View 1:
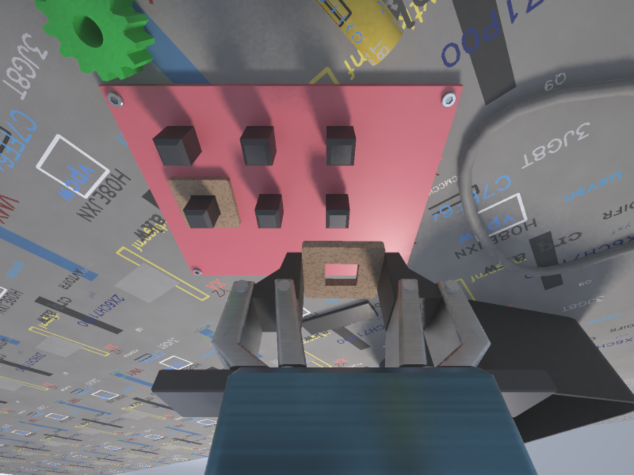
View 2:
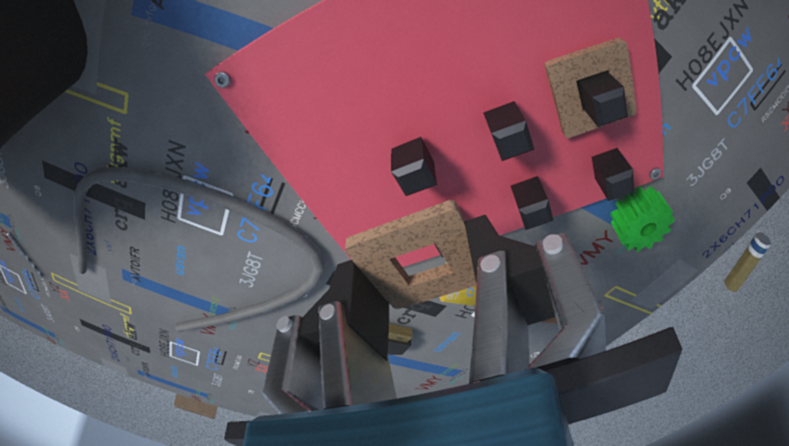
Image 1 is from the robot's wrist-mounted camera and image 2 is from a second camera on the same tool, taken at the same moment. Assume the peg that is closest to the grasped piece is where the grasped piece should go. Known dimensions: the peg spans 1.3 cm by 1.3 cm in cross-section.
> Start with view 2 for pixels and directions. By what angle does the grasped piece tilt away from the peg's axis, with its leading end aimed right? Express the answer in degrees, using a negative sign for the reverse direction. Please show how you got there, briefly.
Leading end at x=420, y=255
10 mm back along its center line: x=422, y=281
If it were straight, that would be at x=422, y=281
The difference has a component of 0.5 px right
At about 3.51 px/mm, that's 0.5 / 3.51 = 0.1 mm
Its tail end leans asin(0.1 / 10) = 1° that way, so its leading end points left
So: -1
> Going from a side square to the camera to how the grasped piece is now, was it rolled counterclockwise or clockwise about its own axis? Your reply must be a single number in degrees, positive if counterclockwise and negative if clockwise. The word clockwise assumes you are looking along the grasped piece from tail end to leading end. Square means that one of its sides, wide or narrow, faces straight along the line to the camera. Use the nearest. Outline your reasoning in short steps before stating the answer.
Across its leading end, its midline runs from x=371, y=271 to x=473, y=237
Square to the camera, that would run from x=365, y=259 to x=476, y=250
So it's rolled about 20° counterclockwise
So: 20
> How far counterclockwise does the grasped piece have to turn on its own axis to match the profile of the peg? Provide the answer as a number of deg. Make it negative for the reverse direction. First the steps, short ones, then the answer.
Across its leading end, its midline runs from x=371, y=271 to x=473, y=237
Matched to the peg, that would run from x=371, y=271 to x=473, y=237
So it's rolled about 0°
So: 0
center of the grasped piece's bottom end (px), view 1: x=341, y=268
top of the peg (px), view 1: x=337, y=221
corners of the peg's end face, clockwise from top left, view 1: x=329, y=215, x=346, y=215, x=345, y=228, x=329, y=228
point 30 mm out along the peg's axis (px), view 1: x=340, y=261
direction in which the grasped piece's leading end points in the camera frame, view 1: [0.01, -0.67, 0.74]
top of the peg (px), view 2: x=414, y=181
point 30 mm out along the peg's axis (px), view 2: x=418, y=239
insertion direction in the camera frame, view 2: [0.00, -0.68, 0.73]
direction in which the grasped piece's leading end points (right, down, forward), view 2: [-0.02, -0.68, 0.73]
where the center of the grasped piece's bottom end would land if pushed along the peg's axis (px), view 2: x=416, y=184
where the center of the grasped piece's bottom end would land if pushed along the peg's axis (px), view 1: x=337, y=219
